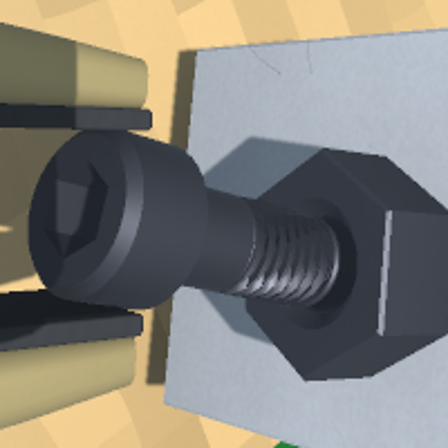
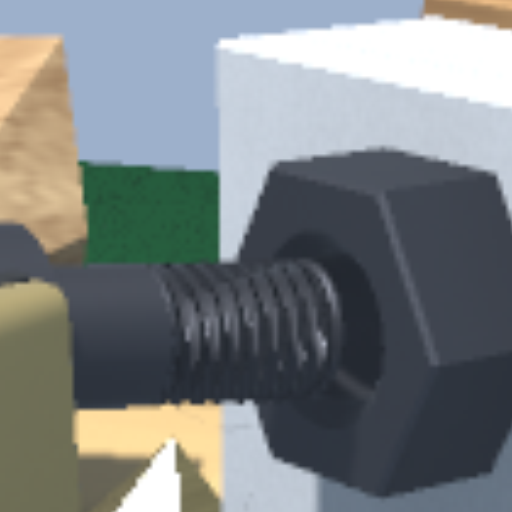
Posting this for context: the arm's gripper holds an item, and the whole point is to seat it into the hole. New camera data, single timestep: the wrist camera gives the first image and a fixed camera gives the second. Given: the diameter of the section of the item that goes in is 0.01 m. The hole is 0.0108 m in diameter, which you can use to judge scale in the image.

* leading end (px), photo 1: (307, 262)
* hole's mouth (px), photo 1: (311, 262)
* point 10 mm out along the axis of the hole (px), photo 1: (240, 260)
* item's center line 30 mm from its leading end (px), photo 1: (85, 210)
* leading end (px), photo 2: (310, 329)
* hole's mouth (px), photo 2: (321, 330)
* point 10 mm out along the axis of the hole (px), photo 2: (204, 352)
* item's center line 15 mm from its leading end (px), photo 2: (118, 336)
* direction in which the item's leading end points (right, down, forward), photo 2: [0.85, -0.07, 0.52]
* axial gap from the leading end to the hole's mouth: 1 mm
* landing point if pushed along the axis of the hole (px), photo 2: (320, 327)
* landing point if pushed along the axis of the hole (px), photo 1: (312, 262)

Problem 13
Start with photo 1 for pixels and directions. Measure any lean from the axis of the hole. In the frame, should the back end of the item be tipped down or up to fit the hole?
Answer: down

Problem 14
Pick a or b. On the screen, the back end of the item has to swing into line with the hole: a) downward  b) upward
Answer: a

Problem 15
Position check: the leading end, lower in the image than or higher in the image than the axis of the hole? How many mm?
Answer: 0 mm

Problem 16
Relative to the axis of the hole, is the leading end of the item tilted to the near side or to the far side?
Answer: far side

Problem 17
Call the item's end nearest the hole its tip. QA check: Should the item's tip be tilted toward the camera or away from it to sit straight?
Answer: The tip should be tilted 6° toward the camera.

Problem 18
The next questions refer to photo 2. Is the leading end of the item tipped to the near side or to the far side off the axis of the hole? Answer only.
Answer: near side

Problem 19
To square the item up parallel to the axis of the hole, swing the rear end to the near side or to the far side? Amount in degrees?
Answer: near side, 6°
